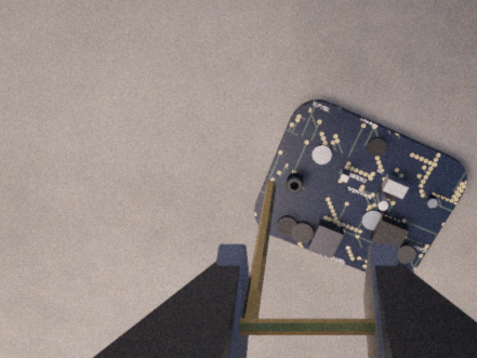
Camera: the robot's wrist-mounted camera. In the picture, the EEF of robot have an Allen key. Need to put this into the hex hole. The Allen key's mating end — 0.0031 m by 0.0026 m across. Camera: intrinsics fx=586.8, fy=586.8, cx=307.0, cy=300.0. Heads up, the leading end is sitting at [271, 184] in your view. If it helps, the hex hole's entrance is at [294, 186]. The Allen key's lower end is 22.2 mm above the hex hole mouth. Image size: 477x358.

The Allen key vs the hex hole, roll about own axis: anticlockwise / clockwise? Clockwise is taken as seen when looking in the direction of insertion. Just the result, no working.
anticlockwise
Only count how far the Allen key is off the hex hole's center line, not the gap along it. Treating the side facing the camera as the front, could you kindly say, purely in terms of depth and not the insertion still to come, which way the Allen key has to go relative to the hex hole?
Toward the back
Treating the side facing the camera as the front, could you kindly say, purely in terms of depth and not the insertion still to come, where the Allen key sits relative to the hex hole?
In front of it
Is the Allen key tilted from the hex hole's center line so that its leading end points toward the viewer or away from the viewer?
away
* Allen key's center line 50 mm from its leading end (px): [259, 261]
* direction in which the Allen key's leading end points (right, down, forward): [0.00, -0.51, 0.86]
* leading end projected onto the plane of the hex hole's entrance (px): [277, 157]
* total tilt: 4 degrees
